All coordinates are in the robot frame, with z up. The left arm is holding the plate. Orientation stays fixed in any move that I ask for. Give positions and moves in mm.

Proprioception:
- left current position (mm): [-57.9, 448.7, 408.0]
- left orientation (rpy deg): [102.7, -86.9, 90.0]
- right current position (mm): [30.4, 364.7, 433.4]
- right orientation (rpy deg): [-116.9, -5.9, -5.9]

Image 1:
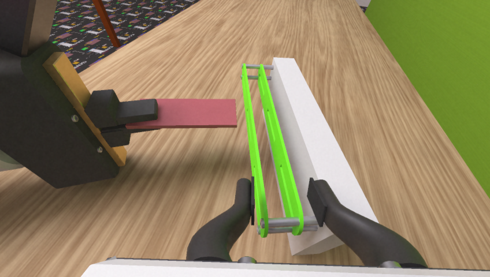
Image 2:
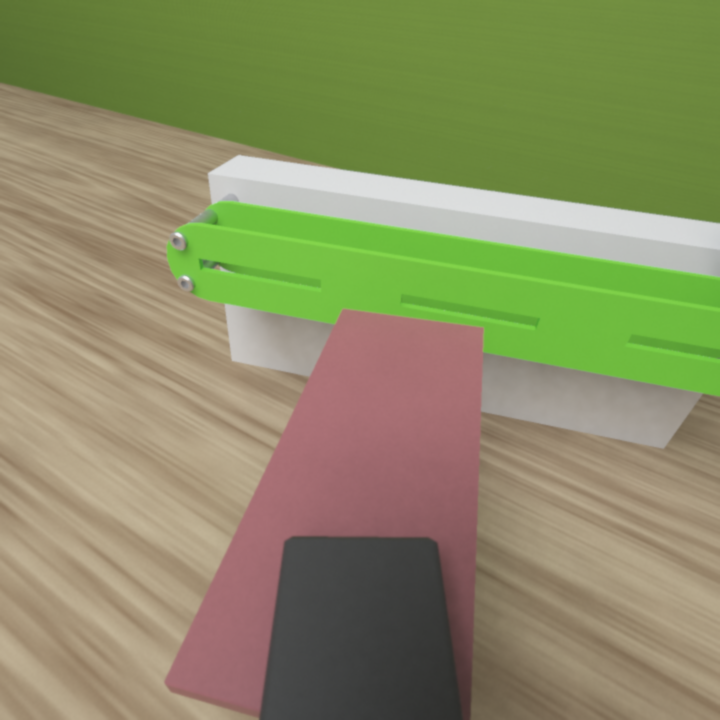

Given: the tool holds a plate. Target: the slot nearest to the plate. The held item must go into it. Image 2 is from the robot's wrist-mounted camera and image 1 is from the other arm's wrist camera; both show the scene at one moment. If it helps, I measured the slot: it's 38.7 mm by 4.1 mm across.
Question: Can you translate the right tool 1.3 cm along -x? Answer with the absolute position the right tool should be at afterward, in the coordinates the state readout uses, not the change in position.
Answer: [17.4, 364.7, 433.4]
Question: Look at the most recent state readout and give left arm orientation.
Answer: [102.7, -86.9, 90.0]
